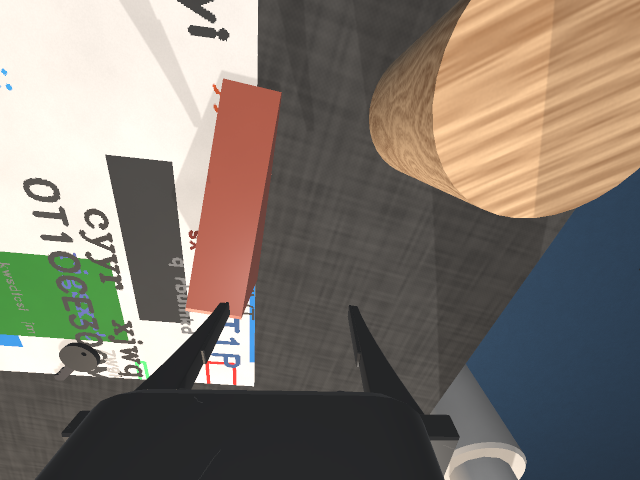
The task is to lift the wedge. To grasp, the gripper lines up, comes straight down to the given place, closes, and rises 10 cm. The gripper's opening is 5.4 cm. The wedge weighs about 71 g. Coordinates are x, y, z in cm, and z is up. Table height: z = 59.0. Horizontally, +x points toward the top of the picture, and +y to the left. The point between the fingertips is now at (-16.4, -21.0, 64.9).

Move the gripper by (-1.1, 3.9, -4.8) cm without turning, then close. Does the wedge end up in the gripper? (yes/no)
yes

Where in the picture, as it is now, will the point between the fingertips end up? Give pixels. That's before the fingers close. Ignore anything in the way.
(237, 275)
